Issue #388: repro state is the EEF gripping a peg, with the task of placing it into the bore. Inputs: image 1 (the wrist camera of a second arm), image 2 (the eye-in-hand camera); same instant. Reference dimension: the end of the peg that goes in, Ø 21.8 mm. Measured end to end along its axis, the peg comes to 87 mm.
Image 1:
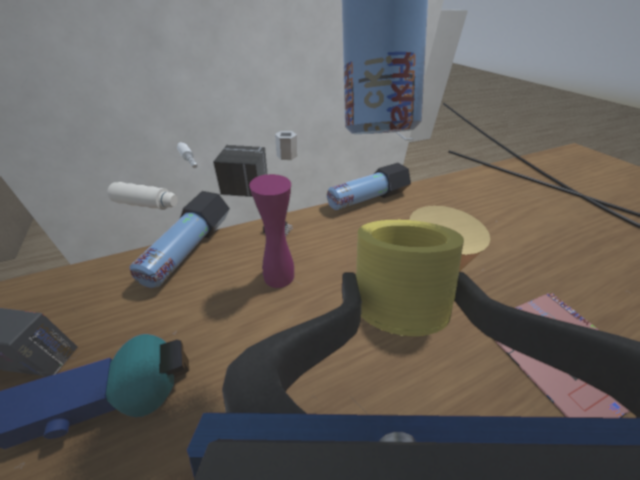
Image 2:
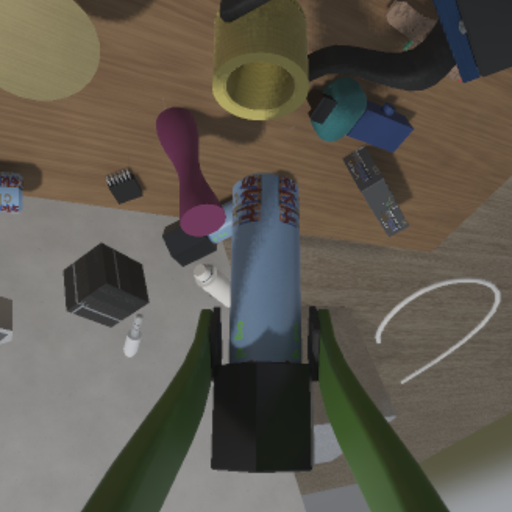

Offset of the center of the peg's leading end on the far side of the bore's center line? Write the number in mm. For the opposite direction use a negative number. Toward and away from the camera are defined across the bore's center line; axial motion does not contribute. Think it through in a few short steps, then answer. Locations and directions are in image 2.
Image 2: tip at [266, 185], bore at [260, 89]
Image 1: tip at [382, 131], bore at [408, 233]
Let g be the gap along the axis, d the offset away from image 2's camera, and s the offset to the right in image 2
s ≈ 1.8 mm
In image 2 it looks 29.4 mm out along the axis: 0.76 g + 0.65 d = 29.4
In image 1 it looks -10.1 mm across the axis (right is positive): -0.96 d - 0.28 s = -10.1
Solving: g = 30.1 mm, d = 10.0 mm
=> +10.0

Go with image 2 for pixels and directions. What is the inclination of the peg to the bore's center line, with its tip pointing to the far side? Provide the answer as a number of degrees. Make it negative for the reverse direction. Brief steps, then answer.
If it were straight, the peg would be seen about 60° from end-on
It's seen about 63° from end-on
Its back end leans 63 - 60 = 3° to the far side, so its tip points to the near side
=> -3
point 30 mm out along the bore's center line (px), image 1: [418, 131]
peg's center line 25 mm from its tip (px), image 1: [383, 31]
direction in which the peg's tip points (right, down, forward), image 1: [0.05, 0.95, 0.30]
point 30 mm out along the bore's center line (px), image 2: [260, 168]
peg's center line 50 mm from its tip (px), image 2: [265, 336]
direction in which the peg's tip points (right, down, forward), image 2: [0.00, -0.96, 0.28]
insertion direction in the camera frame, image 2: [0.00, -0.94, 0.33]
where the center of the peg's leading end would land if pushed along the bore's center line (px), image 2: [265, 109]
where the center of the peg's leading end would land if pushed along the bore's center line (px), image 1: [376, 229]
